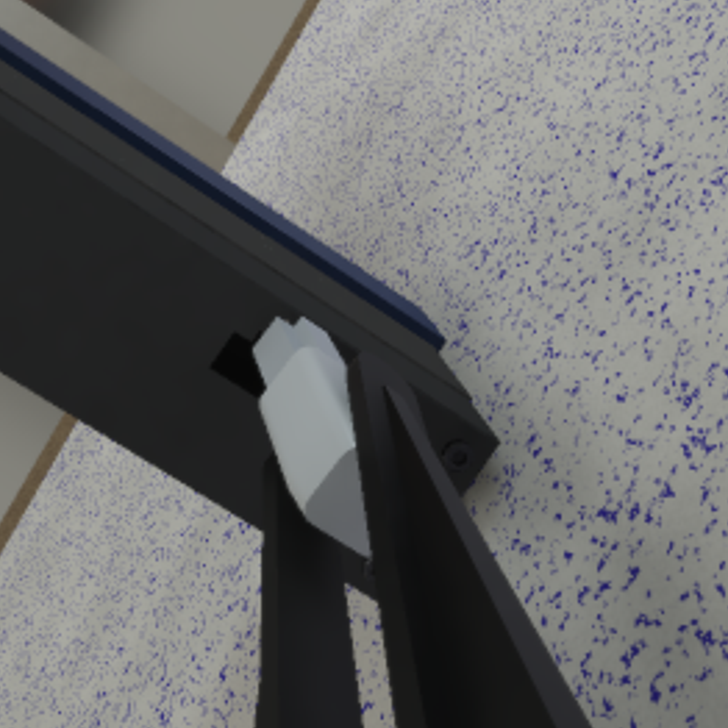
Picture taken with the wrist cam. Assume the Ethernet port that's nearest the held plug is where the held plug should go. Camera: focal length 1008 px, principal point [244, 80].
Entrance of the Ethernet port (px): [252, 369]
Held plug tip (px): [293, 351]
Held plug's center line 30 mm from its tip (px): [341, 451]
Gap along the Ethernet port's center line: 0.6 mm
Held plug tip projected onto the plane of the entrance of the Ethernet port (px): [292, 349]
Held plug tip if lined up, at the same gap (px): [253, 370]
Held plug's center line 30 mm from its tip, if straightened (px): [326, 439]
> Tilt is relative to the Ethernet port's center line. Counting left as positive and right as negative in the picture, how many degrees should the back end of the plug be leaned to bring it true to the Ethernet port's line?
3°
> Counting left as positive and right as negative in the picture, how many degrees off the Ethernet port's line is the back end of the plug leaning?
-3°
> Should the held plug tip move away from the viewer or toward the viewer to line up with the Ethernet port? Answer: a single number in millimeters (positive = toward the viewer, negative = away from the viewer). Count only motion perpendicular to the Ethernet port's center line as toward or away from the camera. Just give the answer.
-1.0
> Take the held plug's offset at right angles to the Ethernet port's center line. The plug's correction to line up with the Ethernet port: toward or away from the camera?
Away
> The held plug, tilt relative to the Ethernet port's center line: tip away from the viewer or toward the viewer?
Toward
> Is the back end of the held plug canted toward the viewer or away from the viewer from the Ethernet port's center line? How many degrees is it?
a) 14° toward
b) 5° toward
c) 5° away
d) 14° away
c
